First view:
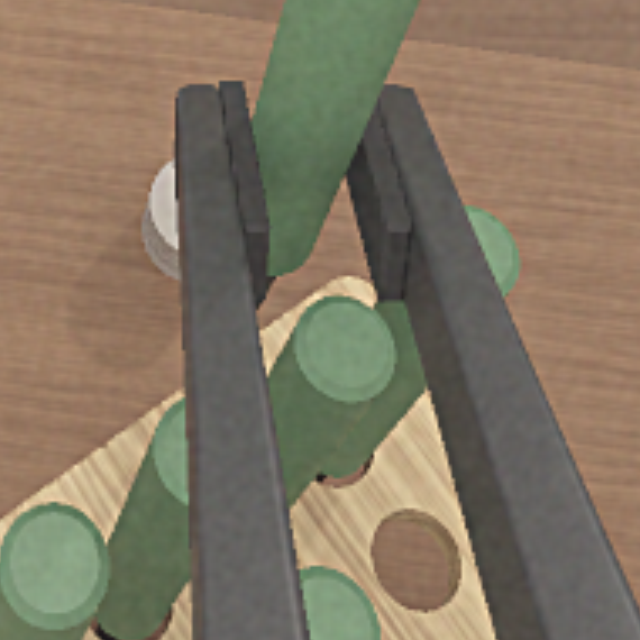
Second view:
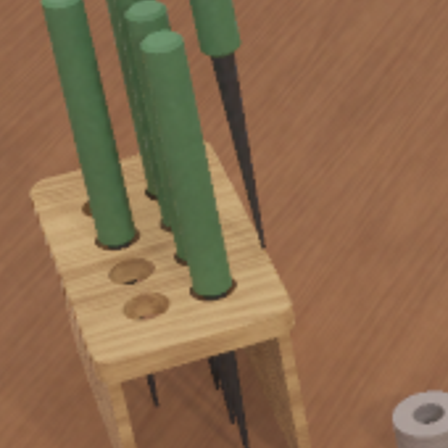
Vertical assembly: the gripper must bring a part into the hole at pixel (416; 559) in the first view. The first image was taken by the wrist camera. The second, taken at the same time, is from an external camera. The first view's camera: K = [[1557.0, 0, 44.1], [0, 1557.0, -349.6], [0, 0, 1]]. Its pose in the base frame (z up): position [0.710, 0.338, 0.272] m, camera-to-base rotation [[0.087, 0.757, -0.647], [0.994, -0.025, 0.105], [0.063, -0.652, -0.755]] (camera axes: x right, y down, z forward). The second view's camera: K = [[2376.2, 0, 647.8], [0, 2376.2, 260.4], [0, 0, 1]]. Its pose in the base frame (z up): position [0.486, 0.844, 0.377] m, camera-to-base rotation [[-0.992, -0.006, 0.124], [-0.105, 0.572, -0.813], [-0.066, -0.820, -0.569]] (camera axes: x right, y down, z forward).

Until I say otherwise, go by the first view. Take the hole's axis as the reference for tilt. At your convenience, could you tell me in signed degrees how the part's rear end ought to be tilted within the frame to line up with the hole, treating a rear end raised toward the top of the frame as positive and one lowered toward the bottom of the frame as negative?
+3°
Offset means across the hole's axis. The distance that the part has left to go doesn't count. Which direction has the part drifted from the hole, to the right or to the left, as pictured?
It has drifted to the left.
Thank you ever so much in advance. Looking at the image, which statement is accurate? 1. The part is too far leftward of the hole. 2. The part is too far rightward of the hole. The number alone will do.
1
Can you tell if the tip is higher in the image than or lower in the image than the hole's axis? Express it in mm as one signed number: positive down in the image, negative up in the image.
-22
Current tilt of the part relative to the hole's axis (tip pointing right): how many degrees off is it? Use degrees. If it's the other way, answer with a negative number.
4
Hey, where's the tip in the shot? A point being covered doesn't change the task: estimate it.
[222, 363]
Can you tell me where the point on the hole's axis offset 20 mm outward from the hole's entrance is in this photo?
[458, 522]
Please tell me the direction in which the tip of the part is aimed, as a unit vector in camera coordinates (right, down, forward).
[0.00, 0.62, 0.79]
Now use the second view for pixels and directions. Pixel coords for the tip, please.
[263, 247]
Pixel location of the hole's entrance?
[146, 306]
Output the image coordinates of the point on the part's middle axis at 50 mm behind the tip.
[224, 63]
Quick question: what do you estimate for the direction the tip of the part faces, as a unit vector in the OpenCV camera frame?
[0.10, 0.86, 0.51]
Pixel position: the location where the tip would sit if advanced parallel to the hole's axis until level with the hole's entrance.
[265, 256]
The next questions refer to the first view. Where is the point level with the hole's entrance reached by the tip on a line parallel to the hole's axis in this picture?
[219, 369]
